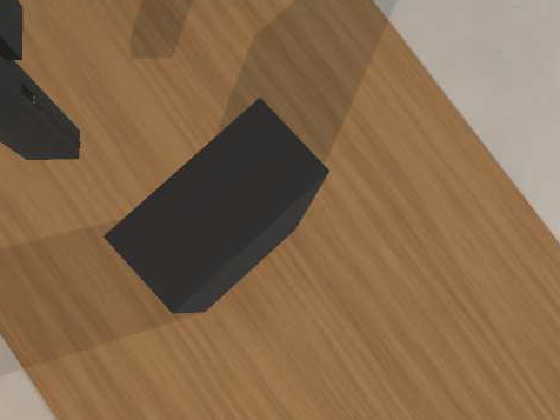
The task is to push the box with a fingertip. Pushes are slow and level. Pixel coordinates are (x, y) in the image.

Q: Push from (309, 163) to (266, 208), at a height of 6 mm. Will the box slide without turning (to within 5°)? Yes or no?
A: Yes
